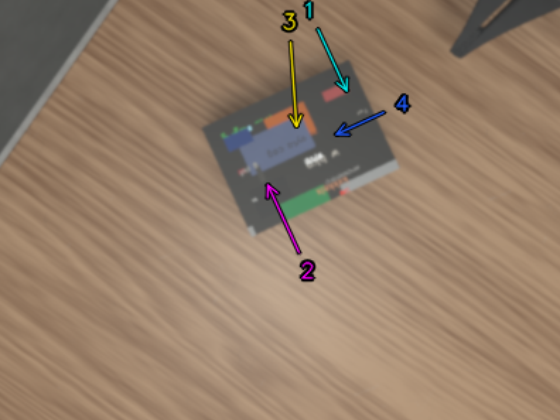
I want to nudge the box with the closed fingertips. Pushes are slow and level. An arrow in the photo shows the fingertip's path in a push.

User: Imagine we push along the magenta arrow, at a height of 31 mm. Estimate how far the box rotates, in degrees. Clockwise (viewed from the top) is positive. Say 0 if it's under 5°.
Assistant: 24
